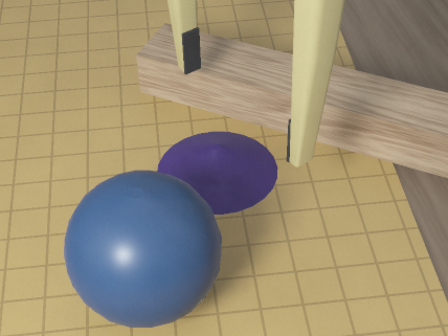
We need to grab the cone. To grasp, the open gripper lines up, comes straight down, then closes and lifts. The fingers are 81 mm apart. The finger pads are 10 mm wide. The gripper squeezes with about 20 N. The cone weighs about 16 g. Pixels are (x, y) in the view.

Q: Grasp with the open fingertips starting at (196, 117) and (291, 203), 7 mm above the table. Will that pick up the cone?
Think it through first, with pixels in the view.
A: Way in: clear.
The fingers overlap it by 7 mm from their tips.
They meet a corner or a slope.
That's too steep for friction to hold.
Answer: No.
